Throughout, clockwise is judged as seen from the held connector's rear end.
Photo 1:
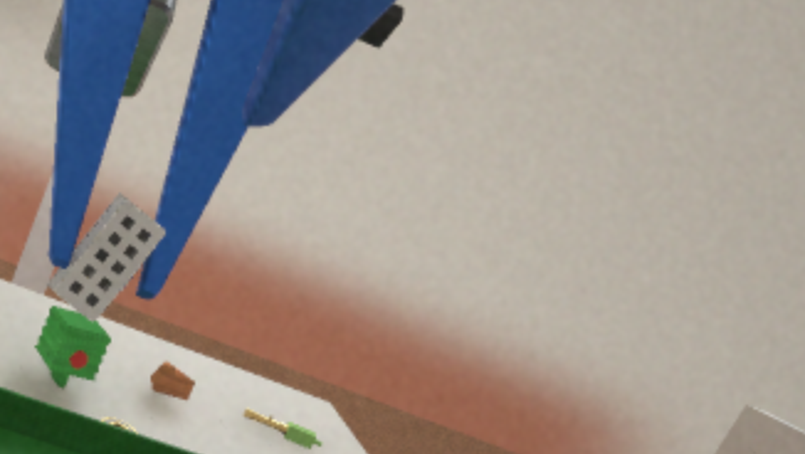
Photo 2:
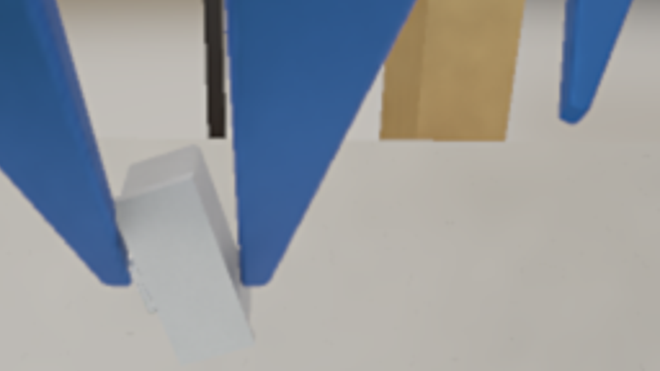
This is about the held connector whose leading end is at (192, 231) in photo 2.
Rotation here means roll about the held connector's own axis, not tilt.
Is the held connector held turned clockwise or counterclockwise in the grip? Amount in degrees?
Counterclockwise, 18 degrees
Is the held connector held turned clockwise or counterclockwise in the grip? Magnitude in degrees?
Counterclockwise, 18 degrees
